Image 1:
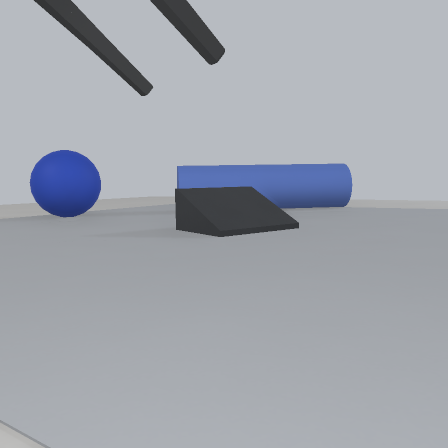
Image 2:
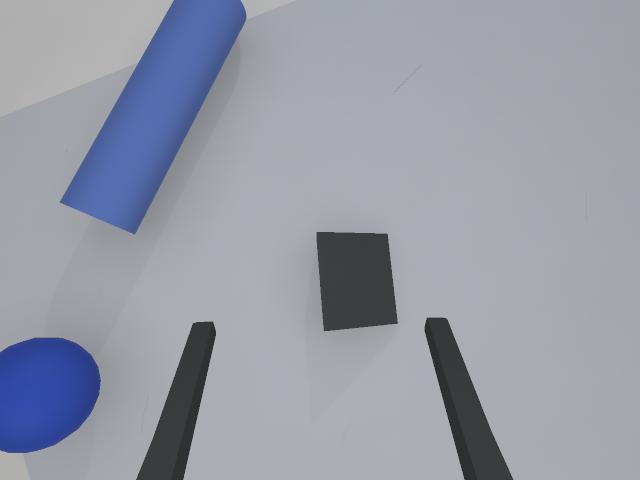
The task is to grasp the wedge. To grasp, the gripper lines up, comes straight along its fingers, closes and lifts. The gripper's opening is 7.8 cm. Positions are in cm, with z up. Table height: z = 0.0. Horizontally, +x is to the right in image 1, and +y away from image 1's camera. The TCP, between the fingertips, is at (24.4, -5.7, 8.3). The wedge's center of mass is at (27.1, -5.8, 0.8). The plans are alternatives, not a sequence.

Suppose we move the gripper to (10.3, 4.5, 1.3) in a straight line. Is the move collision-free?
No

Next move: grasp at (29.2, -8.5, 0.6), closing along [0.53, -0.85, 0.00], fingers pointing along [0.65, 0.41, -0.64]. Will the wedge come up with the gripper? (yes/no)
no
